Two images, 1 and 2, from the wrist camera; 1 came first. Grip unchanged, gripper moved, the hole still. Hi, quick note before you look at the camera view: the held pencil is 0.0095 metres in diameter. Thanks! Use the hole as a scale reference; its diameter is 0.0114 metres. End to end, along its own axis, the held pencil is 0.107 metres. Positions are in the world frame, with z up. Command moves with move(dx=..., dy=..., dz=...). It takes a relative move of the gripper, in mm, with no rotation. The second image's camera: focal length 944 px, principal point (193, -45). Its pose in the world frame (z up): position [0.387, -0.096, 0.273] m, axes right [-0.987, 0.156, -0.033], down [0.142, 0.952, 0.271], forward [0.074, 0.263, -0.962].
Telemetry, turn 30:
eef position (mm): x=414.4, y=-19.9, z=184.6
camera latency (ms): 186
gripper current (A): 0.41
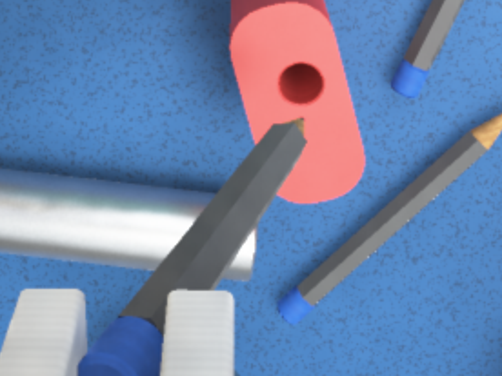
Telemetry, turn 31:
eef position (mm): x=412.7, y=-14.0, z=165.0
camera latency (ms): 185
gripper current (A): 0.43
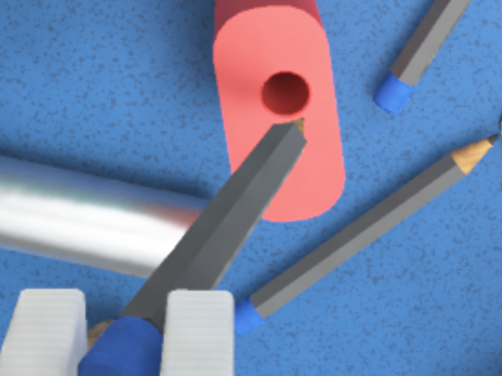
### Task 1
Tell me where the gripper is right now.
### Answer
x=412.7, y=-14.0, z=165.0
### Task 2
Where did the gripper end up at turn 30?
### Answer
x=414.4, y=-19.9, z=184.6
